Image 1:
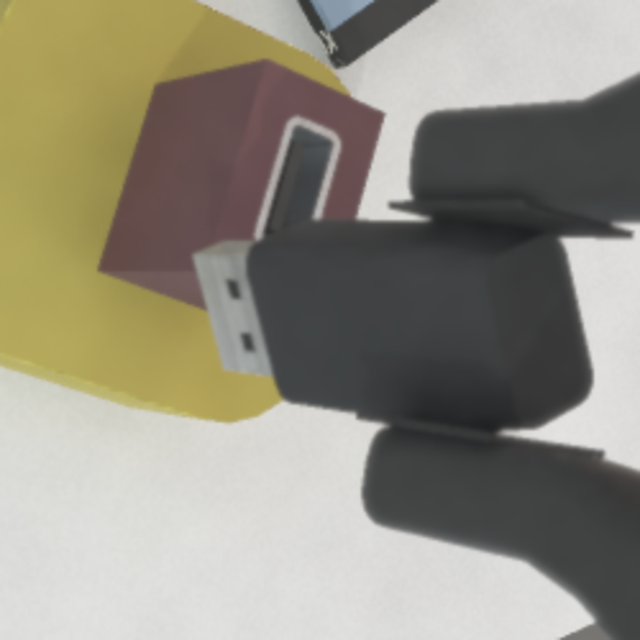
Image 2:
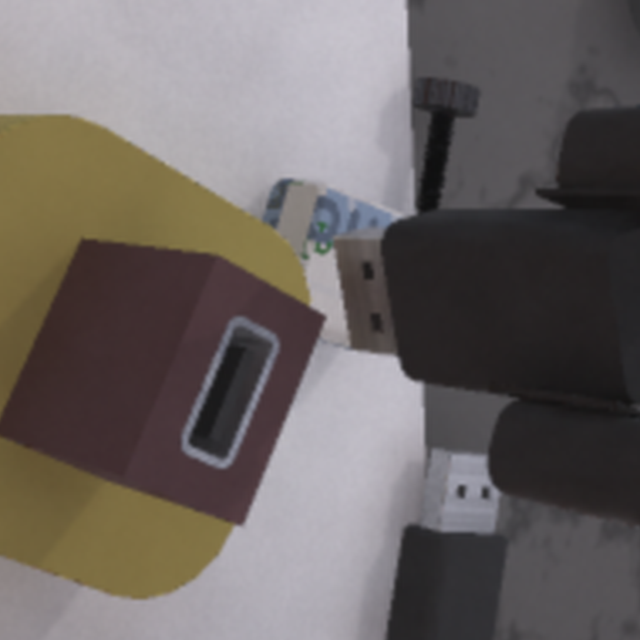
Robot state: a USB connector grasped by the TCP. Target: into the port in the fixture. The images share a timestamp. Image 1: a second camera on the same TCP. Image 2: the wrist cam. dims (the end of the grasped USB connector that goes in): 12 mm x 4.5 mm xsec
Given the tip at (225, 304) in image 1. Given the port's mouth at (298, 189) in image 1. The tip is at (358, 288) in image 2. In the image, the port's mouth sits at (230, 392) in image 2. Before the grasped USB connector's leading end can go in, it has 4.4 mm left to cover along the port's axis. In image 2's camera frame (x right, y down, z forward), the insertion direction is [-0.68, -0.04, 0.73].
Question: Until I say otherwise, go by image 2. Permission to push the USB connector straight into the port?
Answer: Not yet. Tilt the USB connector's rear end 6 deg away from the viewer, pivoting on its tip. Twist it 37 deg clockwise, as seen from its rear end. Shift the USB connector 12.5 mm toward the bottom of the picture and 10.1 mm toward the viewer. Then guide it straight in.
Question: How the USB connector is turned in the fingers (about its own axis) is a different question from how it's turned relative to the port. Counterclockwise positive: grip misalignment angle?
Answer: +29°
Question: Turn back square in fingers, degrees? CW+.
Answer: +29°
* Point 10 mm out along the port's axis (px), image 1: (350, 184)
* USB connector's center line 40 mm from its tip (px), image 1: (519, 329)
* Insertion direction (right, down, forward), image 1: [-0.51, 0.03, 0.86]
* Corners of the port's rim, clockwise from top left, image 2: (236, 322), (274, 342), (225, 462), (185, 444)
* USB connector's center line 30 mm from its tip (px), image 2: (553, 304)
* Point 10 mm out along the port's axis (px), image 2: (292, 406)
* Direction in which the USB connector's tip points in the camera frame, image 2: [-0.60, 0.00, 0.80]
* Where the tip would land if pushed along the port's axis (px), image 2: (331, 285)
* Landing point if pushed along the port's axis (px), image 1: (204, 304)
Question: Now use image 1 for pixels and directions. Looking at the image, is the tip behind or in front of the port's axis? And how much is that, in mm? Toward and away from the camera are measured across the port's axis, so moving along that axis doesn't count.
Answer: In front, 11.3 mm
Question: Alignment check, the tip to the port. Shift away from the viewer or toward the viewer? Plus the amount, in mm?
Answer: Away, 11.3 mm
